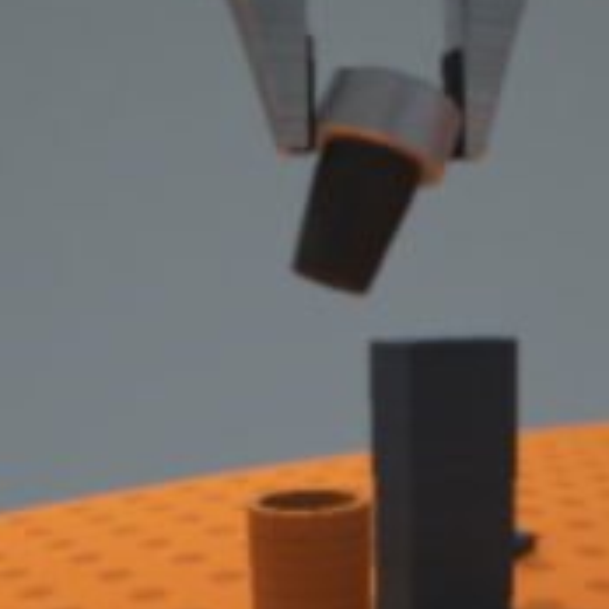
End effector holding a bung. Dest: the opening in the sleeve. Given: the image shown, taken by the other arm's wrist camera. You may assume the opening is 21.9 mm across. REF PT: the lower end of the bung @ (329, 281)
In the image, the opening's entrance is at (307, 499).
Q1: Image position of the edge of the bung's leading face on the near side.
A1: (331, 274)

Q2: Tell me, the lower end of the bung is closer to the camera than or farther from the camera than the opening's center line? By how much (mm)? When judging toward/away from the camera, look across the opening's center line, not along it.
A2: Hard to tell from this view: somewhere between 10 mm closer and 5 mm farther. A closer look or another angle would help.

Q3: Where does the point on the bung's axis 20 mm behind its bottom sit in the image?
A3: (359, 195)

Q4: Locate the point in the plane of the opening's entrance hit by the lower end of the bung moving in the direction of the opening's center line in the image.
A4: (336, 499)

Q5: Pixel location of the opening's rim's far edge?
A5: (308, 489)

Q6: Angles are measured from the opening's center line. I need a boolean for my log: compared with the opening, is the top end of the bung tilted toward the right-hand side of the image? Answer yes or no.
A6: yes

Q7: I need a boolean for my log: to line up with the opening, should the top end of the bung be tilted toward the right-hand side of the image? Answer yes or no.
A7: no

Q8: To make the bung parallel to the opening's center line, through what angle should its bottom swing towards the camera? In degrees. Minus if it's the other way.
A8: -8

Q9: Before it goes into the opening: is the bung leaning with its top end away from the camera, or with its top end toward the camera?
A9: away

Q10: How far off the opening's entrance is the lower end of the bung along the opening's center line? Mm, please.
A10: 47 mm

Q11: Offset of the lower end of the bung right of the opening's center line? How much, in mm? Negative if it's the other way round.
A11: 6
